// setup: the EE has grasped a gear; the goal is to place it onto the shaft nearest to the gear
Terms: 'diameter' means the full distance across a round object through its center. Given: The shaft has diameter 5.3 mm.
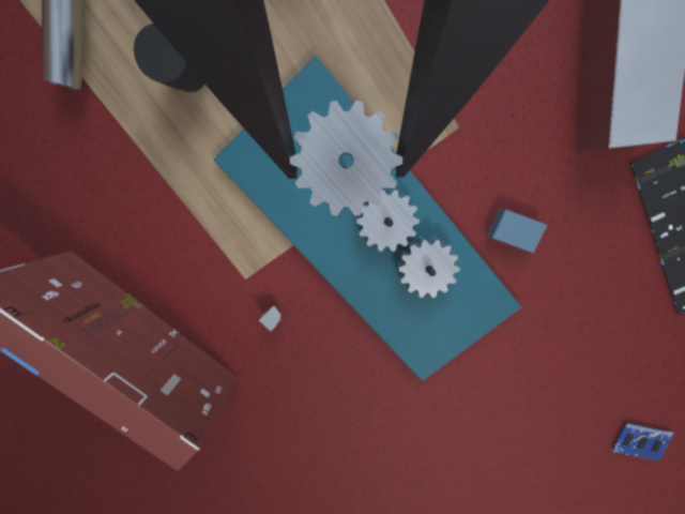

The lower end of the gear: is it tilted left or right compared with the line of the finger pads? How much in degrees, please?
0 degrees

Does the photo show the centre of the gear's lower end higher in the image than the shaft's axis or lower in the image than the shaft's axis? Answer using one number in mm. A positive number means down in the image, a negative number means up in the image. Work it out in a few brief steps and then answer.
Lower end at [346, 162], shaft at [343, 169]
Gap along the axis ≈ 74.6 mm
Pushed straight on, it lands at [346, 166]
Its miss has a component of 3.5 px up in the image
Scale that way ≈ 1.55 px/mm
Offset = 3.5 / 1.55 = 2.3 mm
Final answer: -2.3

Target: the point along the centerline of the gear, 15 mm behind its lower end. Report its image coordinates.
[346, 160]

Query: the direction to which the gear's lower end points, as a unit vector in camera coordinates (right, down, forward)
[0.01, -0.24, 0.97]

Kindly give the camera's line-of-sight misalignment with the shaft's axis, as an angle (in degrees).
1 degree

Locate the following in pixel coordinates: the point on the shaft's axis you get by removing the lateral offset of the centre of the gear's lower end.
[342, 167]
